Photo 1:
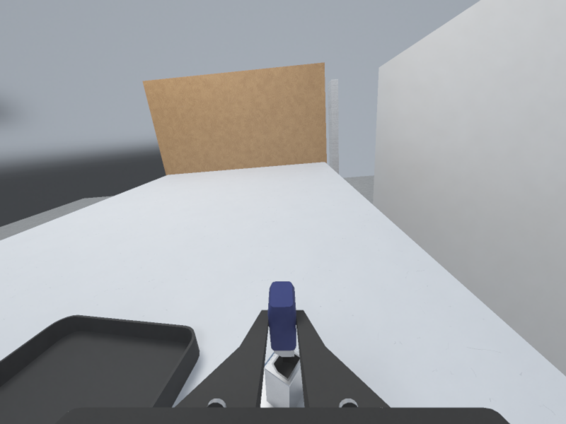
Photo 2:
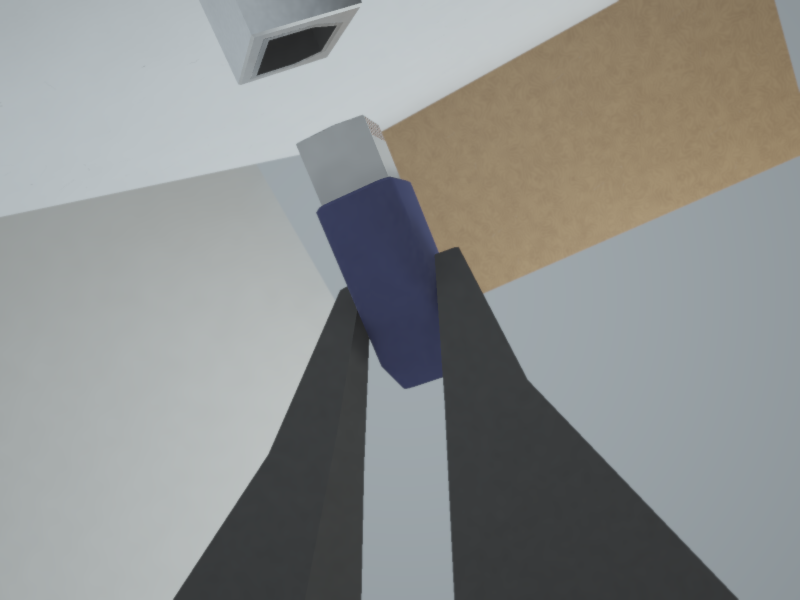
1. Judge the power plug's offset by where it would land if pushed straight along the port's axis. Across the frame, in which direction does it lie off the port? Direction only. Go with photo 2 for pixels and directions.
right

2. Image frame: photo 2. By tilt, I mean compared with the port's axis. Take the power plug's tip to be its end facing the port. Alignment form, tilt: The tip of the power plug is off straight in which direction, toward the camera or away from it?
The tip is off straight by 7.2° away from the camera.

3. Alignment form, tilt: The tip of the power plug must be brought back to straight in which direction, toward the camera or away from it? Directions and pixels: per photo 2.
The tip must be brought back 7.2° toward the camera.
